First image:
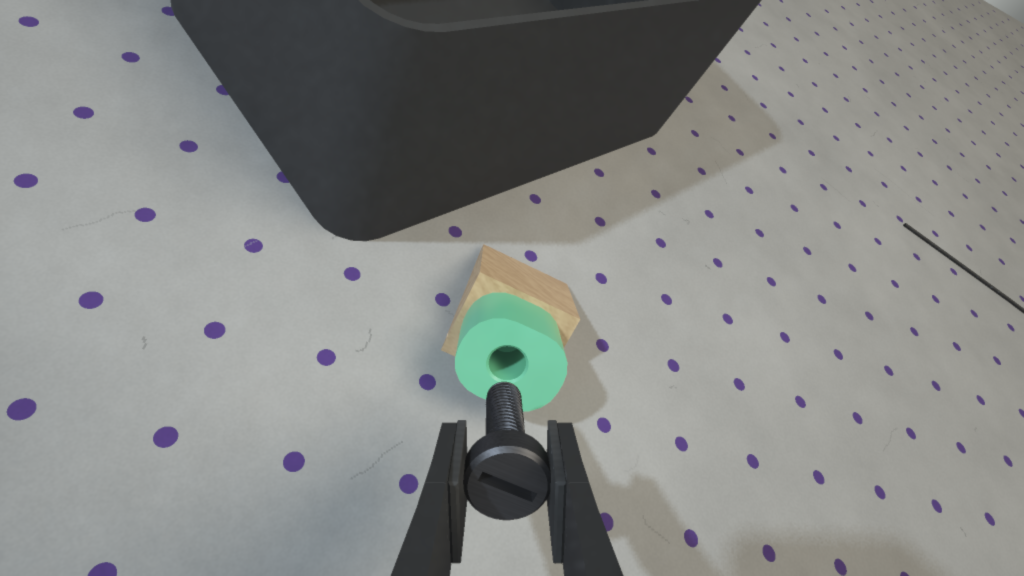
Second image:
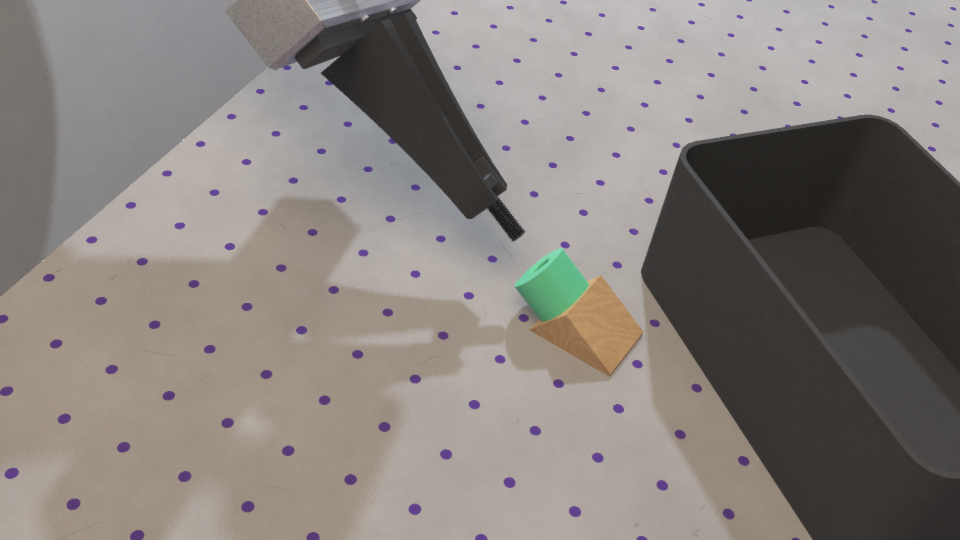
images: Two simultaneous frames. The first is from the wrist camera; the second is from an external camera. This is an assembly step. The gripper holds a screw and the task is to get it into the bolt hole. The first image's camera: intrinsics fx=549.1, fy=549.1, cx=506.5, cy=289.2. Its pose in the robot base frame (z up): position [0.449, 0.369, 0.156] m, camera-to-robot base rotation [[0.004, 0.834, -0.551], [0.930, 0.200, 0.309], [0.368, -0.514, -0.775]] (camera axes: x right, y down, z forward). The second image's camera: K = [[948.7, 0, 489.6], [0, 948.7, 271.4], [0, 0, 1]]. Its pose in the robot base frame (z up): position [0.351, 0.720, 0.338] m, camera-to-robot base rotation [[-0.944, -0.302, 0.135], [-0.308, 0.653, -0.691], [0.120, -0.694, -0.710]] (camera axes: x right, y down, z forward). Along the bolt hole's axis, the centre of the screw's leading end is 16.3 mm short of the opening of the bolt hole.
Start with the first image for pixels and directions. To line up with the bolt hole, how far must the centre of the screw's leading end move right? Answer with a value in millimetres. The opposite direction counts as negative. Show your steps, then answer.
Leading end at [503, 396], bolt hole at [507, 364]
Gap along the axis ≈ 16.3 mm
Pushed straight in, it lands at [503, 364]
Its miss has a component of 3.8 px left
Scale that way ≈ 3.98 px/mm
Offset = 3.8 / 3.98 = 1.0 mm
So: 1.0
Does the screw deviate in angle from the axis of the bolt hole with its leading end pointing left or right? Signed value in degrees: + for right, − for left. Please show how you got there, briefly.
Leading end at [503, 396]
30 mm back along its center line: [507, 483]
If it were straight, that would be at [504, 483]
The difference has a component of 3.2 px right
At about 5.85 px/mm, that's 3.2 / 5.85 = 0.5 mm
Its tail end leans asin(0.5 / 30) = 1° that way, so its leading end points left
So: -1
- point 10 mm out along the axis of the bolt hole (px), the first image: [507, 383]
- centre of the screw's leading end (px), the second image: [518, 236]
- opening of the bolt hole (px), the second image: [539, 265]
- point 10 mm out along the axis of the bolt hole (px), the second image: [526, 248]
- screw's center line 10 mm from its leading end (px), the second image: [505, 219]
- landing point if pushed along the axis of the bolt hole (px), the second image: [540, 265]
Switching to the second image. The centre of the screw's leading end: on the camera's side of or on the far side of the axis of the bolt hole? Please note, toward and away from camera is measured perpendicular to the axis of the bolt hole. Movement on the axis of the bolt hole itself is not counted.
far side
